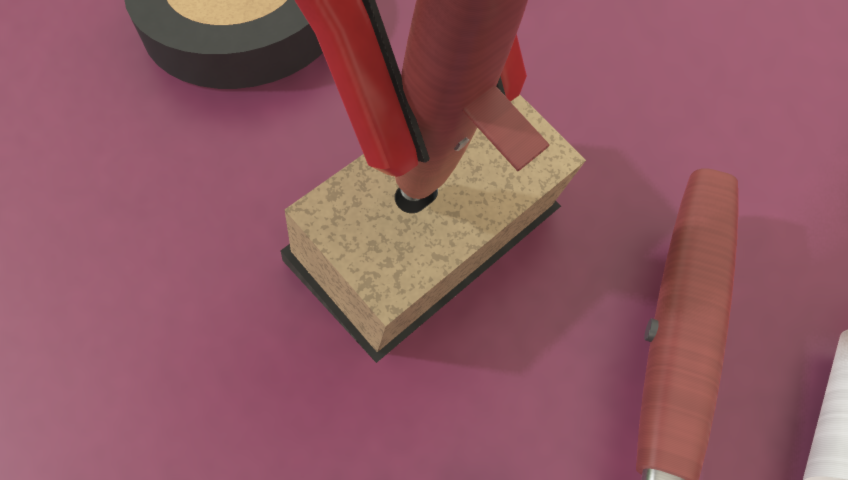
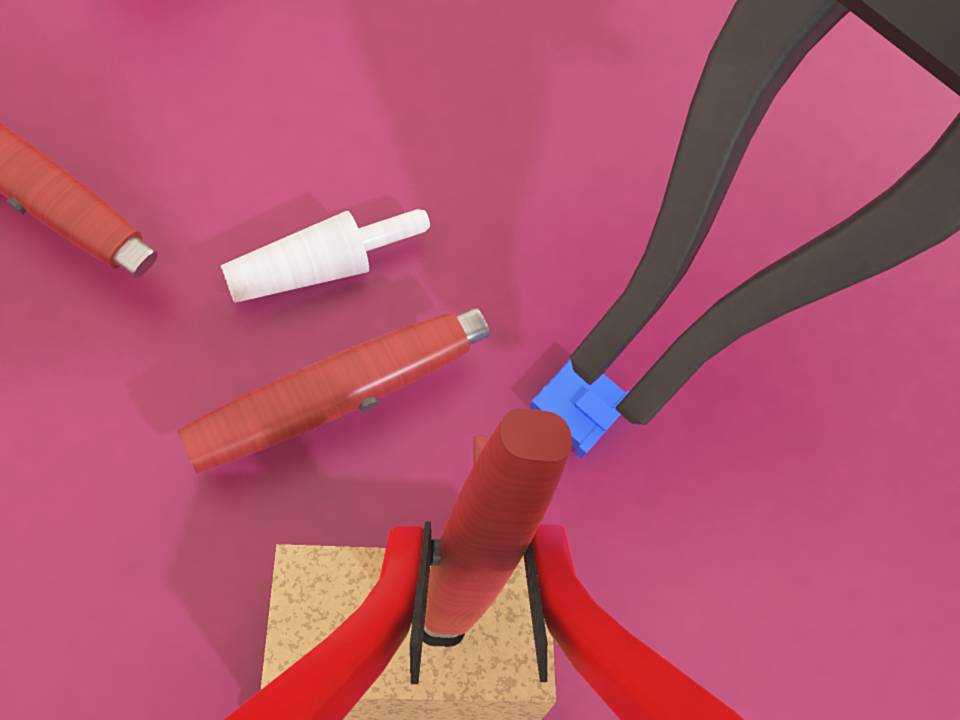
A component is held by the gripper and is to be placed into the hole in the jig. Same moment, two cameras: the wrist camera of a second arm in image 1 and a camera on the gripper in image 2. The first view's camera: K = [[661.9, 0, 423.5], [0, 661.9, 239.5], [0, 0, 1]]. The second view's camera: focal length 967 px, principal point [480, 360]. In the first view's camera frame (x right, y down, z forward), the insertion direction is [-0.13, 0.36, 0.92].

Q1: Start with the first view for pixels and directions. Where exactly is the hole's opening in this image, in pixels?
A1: [416, 194]
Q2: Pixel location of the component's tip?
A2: [418, 184]
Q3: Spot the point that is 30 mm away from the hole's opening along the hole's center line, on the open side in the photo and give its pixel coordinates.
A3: [444, 94]
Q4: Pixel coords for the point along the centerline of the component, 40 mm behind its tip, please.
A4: [455, 60]
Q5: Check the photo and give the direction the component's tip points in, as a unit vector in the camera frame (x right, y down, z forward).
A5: [-0.11, 0.26, 0.96]
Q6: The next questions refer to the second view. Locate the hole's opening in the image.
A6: [441, 629]
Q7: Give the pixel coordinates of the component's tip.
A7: [442, 625]
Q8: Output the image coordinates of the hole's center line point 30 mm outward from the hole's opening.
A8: [459, 568]
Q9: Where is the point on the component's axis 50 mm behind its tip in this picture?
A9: [512, 482]
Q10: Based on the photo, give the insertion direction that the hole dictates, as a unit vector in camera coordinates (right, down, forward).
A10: [-0.12, 0.53, 0.84]
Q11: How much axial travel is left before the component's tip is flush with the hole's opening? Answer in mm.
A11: 3.2 mm
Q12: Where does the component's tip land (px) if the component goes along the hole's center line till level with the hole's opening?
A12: [440, 630]
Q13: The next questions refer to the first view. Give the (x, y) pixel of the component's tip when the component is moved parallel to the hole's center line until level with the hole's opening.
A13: [416, 192]
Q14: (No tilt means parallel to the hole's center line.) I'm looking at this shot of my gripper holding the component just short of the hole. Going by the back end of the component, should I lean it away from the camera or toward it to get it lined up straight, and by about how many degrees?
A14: Away from the camera, 7°
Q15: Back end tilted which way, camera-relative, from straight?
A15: Toward the camera.
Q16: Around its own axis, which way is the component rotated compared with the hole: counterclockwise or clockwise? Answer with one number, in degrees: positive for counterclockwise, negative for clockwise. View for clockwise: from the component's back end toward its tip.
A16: 0
